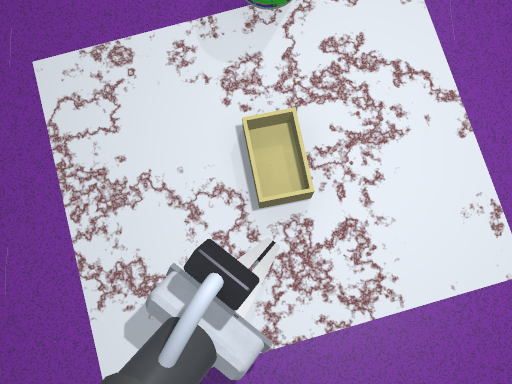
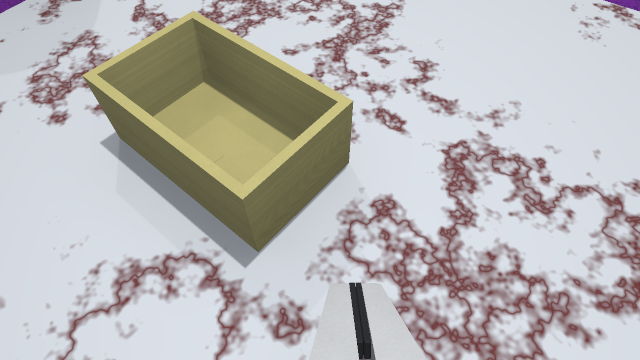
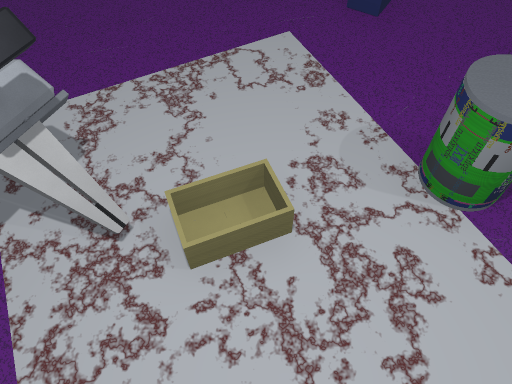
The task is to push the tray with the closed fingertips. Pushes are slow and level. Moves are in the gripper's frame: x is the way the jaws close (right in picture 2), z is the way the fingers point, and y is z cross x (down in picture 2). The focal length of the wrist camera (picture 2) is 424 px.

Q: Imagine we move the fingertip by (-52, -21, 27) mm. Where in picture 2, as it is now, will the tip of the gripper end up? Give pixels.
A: (209, 203)

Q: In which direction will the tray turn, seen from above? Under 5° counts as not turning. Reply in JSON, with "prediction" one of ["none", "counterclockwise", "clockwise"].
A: {"prediction": "clockwise"}
